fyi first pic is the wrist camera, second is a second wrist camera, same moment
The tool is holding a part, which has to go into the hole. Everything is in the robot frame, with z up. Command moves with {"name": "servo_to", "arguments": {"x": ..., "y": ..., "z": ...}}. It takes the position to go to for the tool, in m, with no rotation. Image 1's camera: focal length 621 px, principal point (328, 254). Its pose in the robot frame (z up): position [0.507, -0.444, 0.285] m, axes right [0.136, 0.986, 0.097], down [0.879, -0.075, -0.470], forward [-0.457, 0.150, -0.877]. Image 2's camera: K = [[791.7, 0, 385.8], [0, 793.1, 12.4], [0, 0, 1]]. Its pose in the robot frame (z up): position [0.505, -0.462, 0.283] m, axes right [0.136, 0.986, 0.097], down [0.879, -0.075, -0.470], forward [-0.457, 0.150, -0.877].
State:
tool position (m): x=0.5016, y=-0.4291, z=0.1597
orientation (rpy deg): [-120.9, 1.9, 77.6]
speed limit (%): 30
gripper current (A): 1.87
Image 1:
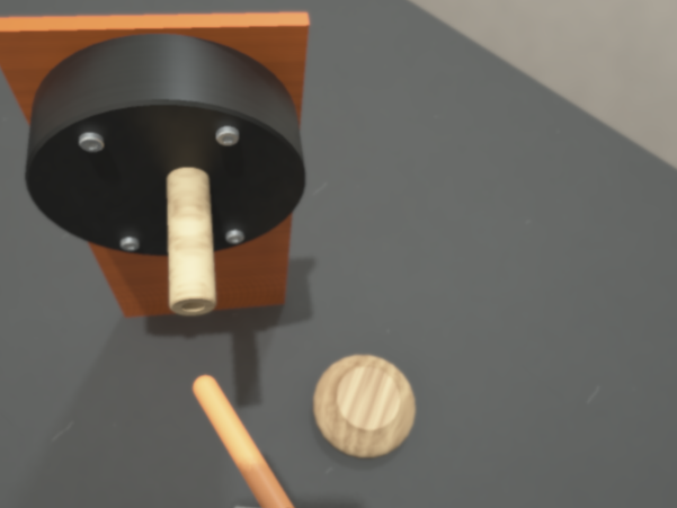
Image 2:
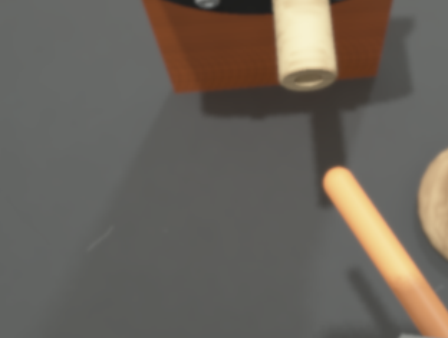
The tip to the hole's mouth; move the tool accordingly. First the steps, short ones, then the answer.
Now at x=0.5016, y=-0.4291, z=0.1597
Move by x=-0.0215, y=-0.0016, z=-0.0108
x: 0.5016 - 0.0215 = 0.4801
y: -0.4291 - 0.0016 = -0.4307
z: 0.1597 - 0.0108 = 0.1489
Answer: {"name": "servo_to", "arguments": {"x": 0.4801, "y": -0.4307, "z": 0.1489}}

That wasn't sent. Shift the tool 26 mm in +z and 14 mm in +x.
{"name": "servo_to", "arguments": {"x": 0.5156, "y": -0.4291, "z": 0.1857}}
